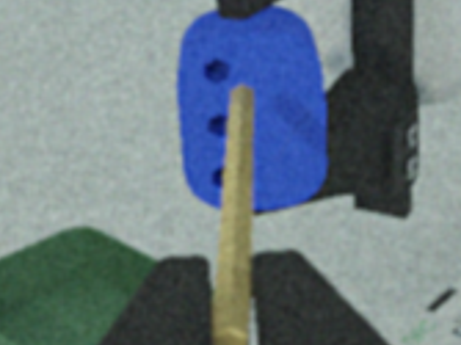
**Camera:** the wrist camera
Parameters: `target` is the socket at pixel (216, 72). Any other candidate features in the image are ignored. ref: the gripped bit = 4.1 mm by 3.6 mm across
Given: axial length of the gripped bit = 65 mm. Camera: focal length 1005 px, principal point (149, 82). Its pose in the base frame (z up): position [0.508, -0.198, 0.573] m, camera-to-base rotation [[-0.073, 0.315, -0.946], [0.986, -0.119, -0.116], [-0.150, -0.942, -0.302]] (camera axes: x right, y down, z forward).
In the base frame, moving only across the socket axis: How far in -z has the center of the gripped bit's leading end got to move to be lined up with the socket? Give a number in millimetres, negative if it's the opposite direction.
1
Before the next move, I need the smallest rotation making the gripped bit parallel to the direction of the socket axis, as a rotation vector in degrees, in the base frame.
[0, 1, 2]
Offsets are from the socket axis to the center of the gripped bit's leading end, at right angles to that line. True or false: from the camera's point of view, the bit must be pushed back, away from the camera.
True
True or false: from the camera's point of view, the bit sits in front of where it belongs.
True
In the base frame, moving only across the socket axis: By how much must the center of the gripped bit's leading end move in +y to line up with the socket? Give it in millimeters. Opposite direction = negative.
-4
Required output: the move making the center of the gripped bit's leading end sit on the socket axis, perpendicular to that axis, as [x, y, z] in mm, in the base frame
[-0.1, -4.3, -1.2]
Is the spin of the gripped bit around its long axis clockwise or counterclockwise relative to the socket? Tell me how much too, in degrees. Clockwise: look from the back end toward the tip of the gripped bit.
Unclear from this view: probably between 19.0° clockwise and 9.0° counterclockwise. I'd look again from closer, or from another side.
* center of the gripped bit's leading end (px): (243, 95)
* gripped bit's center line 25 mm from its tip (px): (239, 164)
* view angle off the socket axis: 21.2°
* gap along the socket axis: 15 mm
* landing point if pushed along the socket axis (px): (241, 62)
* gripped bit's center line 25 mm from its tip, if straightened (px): (247, 168)
